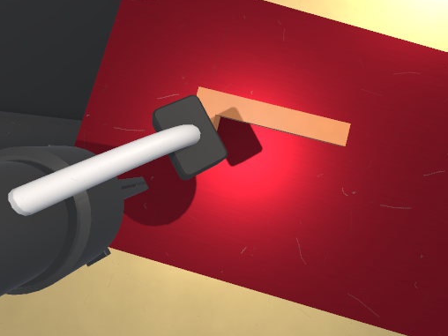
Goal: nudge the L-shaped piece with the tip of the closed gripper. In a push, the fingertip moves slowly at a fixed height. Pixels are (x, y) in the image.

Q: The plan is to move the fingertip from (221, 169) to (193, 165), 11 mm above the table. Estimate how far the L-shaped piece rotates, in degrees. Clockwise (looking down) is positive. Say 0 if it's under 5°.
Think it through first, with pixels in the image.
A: In the image, it goes mostly left.
The center of mass is at (253, 122).
The push's line passes below the center of mass.
Pushing left, below the center of mass, turns it clockwise.
Answer: 10
